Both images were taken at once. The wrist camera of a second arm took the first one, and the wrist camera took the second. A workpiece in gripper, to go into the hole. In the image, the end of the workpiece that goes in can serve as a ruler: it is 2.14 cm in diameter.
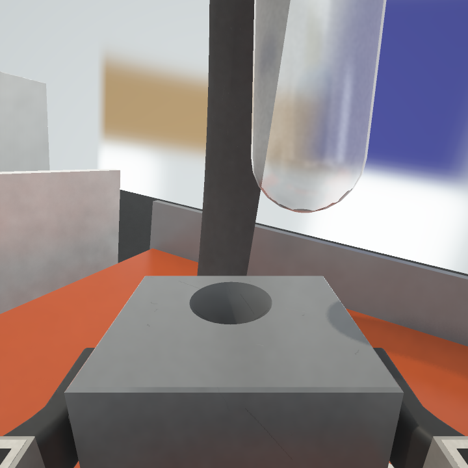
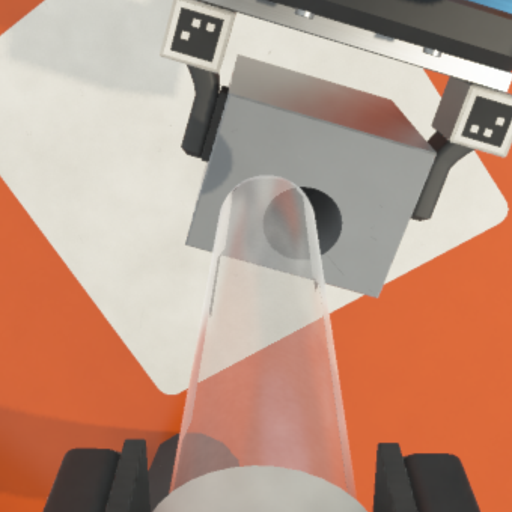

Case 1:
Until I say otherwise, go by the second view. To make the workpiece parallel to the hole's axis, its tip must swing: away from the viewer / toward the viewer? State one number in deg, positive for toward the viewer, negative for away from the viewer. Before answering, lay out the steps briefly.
Tip at (267, 204)
50 mm back along its center line: (265, 322)
If it were straight, that would be at (269, 316)
The difference has a component of 6.0 px away from the viewer
At about 5.29 px/mm, that's 6.0 / 5.29 = 1.1 mm
Its back end leans asin(1.1 / 50) = 1° that way, so its tip points toward the viewer
So: -1
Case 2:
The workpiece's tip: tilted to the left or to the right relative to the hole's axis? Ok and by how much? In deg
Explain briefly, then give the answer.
Tip at (267, 204)
50 mm back along its center line: (265, 322)
If it were straight, that would be at (269, 316)
The difference has a component of 4.7 px to the left
At about 6.02 px/mm, that's 4.7 / 6.02 = 0.8 mm
Its back end leans asin(0.8 / 50) = 1° that way, so its tip points to the right
So: 1° right
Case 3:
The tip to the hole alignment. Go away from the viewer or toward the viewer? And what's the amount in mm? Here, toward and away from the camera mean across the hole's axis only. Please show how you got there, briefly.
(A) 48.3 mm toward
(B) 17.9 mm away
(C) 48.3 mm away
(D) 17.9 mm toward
The second view: tip at (267, 204), hole at (302, 224)
The first view: tip at (302, 210), hole at (230, 300)
Let g be the gap along the axis, d the offset away from the second view's camera, and s the offset to the right in the second view
s ≈ -8.6 mm
In the second view it looks -5.7 mm out along the axis: 0.4 g + 0.92 d + 0.05 s = -5.7
In the first view it looks 17.6 mm out along the axis: 0.87 g + 0.46 d - 0.18 s = 17.6
Solving: g = 27.9 mm, d = -17.9 mm
So: B
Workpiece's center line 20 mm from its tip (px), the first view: (310, 104)
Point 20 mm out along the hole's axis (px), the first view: (230, 230)
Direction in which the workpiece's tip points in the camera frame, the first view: [-0.01, 0.96, 0.26]
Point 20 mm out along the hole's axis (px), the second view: (306, 255)
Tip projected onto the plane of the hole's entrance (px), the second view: (266, 167)
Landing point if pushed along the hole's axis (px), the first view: (294, 329)
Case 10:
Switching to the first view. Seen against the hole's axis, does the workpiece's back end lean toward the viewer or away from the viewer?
Away
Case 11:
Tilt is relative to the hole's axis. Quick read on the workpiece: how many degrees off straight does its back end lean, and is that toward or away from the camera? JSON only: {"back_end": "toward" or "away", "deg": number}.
{"back_end": "away", "deg": 2}
